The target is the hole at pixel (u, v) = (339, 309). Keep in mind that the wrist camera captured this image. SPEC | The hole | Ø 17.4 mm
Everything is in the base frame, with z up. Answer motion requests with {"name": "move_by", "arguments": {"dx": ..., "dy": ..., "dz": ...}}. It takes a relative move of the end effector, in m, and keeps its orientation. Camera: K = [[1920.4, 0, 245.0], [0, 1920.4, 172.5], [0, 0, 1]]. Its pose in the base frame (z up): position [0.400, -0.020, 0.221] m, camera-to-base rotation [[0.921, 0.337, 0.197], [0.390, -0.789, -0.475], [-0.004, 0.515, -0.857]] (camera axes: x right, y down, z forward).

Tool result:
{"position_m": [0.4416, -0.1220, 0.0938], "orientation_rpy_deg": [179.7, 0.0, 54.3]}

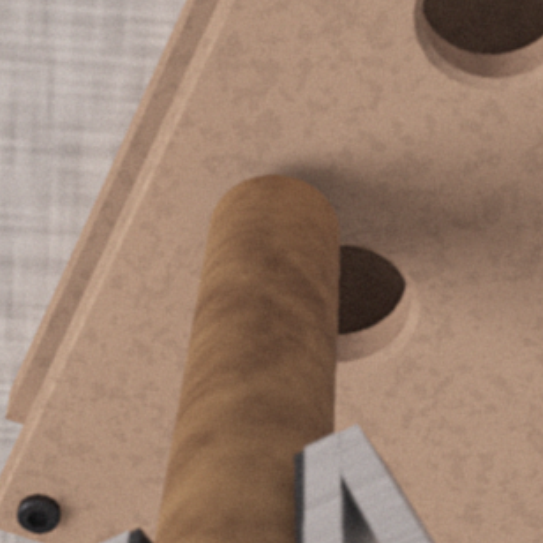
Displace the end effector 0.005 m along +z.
{"name": "move_by", "arguments": {"dx": 0.0000, "dy": 0.0000, "dz": 0.0050}}

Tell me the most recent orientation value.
[179.7, 0.0, 54.3]

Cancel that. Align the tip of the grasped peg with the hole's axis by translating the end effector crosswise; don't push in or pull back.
{"name": "move_by", "arguments": {"dx": 0.0129, "dy": -0.0098, "dz": 0.0000}}
